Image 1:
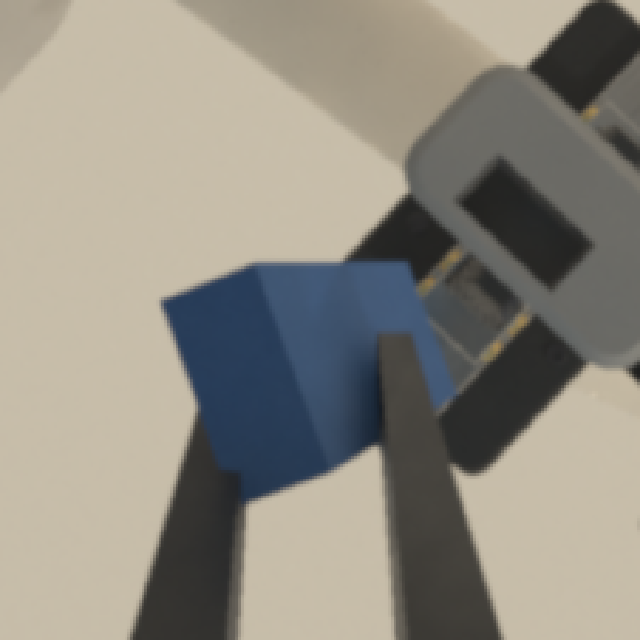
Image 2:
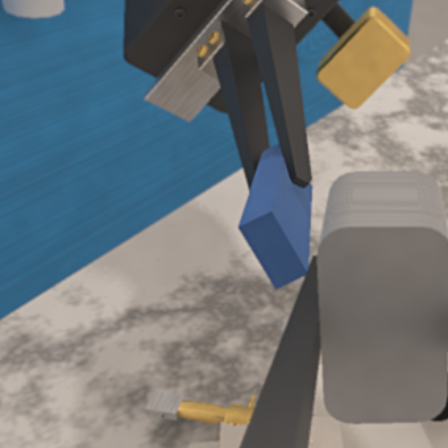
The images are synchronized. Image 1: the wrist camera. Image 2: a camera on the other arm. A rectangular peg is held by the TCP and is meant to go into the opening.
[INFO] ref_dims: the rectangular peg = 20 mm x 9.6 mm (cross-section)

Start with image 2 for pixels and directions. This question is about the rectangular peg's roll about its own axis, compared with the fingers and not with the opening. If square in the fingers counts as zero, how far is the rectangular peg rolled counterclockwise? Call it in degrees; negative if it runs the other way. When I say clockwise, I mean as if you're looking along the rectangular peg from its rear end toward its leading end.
20.8
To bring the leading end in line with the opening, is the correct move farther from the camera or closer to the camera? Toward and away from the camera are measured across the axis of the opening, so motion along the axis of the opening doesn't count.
closer
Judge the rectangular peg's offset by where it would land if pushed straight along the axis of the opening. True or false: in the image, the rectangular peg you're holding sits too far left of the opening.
True
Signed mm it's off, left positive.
23.9 mm
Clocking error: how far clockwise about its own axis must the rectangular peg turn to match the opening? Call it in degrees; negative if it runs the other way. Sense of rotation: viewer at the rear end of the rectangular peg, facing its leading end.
-25.2
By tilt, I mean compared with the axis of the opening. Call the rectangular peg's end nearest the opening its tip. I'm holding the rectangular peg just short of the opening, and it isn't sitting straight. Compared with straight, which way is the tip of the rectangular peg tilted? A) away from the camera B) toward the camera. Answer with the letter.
B
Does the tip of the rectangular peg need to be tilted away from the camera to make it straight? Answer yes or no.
yes
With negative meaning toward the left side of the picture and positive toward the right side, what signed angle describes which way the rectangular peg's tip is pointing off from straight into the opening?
+3.9°
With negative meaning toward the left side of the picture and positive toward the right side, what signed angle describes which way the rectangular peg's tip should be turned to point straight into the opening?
-3.9°
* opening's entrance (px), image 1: (524, 222)
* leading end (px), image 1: (401, 340)
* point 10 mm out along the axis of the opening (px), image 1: (525, 220)
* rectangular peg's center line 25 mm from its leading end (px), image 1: (364, 350)
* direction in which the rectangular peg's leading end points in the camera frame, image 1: [0.19, 0.05, 0.98]
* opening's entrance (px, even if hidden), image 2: (367, 269)
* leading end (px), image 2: (273, 251)
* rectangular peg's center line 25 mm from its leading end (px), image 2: (279, 217)
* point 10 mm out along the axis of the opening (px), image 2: (368, 250)
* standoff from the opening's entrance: 12.0 mm
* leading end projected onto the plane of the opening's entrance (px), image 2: (266, 274)
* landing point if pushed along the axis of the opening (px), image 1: (406, 336)
